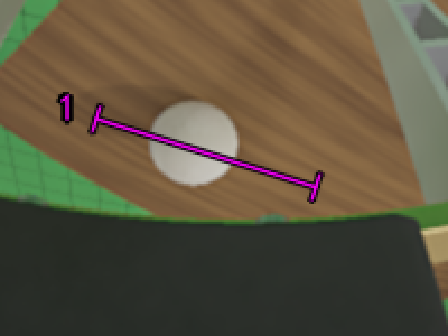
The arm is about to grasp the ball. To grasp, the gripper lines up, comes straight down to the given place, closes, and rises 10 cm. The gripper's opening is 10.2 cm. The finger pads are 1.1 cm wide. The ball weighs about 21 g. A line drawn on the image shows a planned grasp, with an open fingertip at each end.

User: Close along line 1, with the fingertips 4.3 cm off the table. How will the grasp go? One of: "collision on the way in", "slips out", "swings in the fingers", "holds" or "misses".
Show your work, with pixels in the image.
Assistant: Open fingertips: [96, 118] and [315, 187]
Way in: clear.
Between the pads: nothing. They close 0.6 cm short of it.
Answer: misses
